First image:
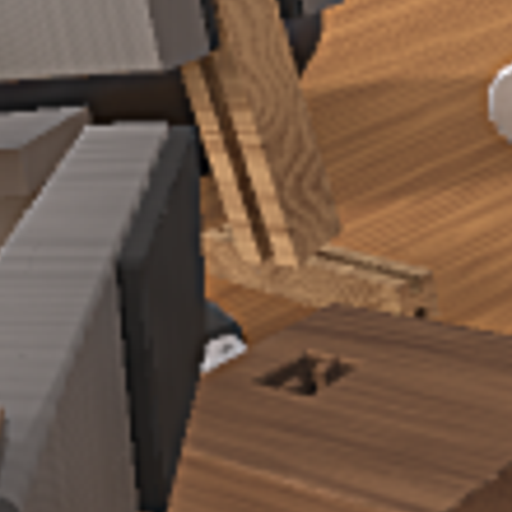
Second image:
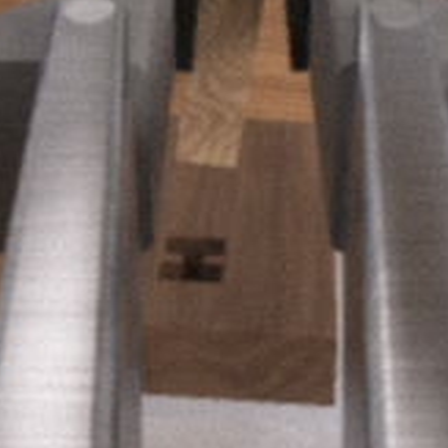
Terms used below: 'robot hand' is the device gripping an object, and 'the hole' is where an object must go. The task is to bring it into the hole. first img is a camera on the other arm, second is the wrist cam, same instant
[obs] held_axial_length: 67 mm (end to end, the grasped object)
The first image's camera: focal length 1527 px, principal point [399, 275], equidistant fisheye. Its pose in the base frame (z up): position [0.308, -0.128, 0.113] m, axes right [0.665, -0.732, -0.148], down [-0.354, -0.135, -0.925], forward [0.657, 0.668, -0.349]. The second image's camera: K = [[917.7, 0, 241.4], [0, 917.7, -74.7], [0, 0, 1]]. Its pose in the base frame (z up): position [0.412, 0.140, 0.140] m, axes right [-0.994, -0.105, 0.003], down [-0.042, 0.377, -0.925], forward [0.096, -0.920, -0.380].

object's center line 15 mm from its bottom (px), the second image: [218, 68]
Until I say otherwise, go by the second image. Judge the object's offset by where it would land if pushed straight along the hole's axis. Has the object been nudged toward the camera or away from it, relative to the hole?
Away from it
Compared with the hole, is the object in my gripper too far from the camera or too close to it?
It's too far from the camera.
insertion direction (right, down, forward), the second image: [0.00, 0.93, 0.38]
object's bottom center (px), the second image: [206, 145]
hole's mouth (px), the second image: [192, 256]
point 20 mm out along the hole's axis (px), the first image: [282, 235]
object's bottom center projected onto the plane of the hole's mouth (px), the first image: [318, 383]
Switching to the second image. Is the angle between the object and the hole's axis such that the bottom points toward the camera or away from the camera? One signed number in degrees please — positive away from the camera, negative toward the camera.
1
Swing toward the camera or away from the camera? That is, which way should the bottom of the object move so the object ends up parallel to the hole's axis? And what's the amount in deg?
1 deg toward
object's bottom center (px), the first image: [292, 245]
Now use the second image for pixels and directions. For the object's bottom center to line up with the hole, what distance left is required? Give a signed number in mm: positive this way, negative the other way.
2.7
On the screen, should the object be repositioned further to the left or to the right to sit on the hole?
It should be repositioned further to the left.
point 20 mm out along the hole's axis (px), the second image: [190, 158]
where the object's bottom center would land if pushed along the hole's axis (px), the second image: [207, 240]
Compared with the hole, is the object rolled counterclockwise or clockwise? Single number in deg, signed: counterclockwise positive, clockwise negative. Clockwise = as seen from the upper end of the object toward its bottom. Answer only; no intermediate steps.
4
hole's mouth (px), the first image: [308, 372]
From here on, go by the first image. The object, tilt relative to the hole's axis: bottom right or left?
right
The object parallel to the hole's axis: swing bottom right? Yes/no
no
